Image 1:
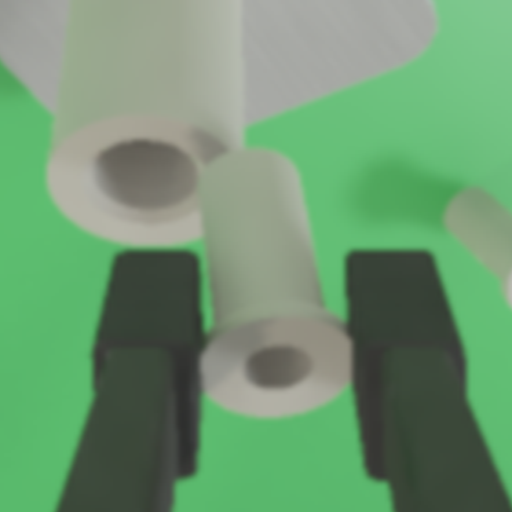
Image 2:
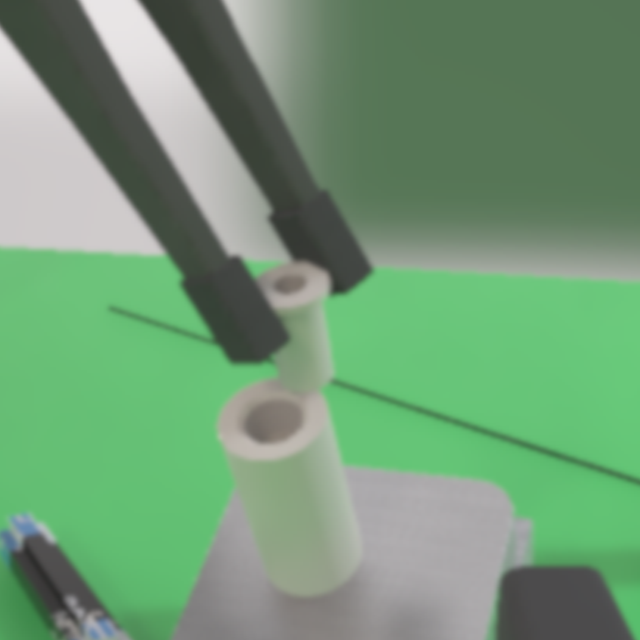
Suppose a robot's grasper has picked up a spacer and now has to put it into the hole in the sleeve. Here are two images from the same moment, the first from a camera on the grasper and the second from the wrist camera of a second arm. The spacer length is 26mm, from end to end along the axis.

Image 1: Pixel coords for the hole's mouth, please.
(145,183)

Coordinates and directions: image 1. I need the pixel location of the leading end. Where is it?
(248,184)

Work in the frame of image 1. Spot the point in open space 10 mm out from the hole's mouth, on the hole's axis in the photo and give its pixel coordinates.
(141,249)

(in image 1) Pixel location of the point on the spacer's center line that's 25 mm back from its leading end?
(276,361)

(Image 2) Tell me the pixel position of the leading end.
(306,374)

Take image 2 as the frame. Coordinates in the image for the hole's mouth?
(272,417)

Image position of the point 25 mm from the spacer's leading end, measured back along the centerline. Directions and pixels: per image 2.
(290,287)

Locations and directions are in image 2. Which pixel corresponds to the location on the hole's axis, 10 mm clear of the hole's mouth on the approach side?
(263,387)

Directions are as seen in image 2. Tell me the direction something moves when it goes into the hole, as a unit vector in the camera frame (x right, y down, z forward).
[0.13, 0.73, 0.67]

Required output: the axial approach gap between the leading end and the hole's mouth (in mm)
2 mm

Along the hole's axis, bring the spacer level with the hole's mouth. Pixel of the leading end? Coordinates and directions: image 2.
(307,380)

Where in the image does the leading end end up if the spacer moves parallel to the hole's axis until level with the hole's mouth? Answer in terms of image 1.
(247,173)

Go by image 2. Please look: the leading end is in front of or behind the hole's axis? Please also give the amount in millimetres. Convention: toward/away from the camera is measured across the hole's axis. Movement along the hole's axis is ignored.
behind, 9 mm

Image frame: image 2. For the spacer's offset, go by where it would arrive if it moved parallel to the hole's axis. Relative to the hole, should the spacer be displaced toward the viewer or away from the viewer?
Toward the viewer

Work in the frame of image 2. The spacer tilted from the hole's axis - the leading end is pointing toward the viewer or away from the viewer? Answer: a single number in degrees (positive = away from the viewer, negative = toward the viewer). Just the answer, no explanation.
-6

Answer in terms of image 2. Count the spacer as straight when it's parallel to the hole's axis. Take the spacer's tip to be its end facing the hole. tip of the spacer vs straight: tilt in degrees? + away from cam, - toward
-6°

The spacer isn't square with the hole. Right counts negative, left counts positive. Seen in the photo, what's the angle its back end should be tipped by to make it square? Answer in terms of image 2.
4°

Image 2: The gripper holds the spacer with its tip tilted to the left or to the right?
The tip is tilted to the left.

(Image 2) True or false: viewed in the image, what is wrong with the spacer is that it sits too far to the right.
True

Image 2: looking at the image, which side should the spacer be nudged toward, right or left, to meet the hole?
left
